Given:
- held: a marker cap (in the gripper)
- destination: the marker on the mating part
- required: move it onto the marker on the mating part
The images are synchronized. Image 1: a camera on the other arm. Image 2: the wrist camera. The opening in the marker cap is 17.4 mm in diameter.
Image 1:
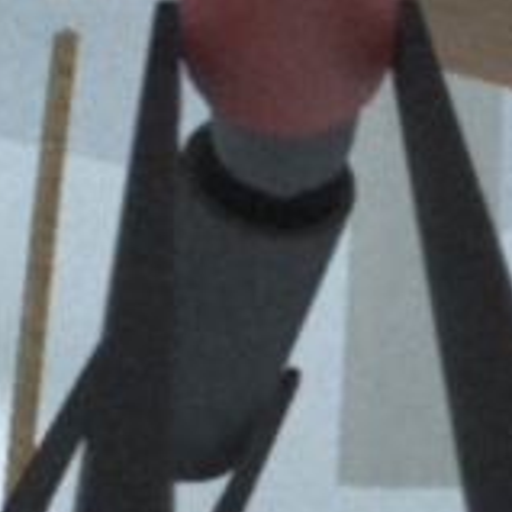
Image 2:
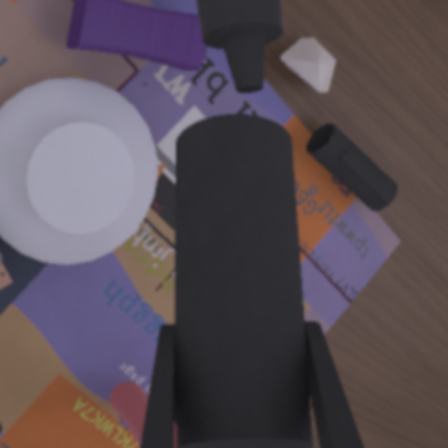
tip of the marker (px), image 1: [282, 179]
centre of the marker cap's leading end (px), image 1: [269, 172]
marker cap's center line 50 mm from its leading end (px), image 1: [184, 410]
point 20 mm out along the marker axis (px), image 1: [279, 261]
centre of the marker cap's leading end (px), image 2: [233, 143]
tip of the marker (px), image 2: [249, 89]
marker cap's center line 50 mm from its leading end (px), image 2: [244, 431]
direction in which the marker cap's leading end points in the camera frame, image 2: [-0.05, -0.85, 0.53]
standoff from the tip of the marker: 0.82 cm
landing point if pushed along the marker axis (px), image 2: [228, 98]
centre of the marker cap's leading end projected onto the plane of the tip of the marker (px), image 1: [270, 134]
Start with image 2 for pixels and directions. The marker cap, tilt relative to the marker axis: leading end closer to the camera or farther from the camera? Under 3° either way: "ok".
farther
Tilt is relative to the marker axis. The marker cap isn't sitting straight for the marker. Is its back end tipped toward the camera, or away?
Toward
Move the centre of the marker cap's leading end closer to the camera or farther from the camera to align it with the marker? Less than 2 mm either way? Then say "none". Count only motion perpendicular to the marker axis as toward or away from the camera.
closer
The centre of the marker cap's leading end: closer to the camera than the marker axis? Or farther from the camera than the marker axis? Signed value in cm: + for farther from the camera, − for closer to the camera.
0.42
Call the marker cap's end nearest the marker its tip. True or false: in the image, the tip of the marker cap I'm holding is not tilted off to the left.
True
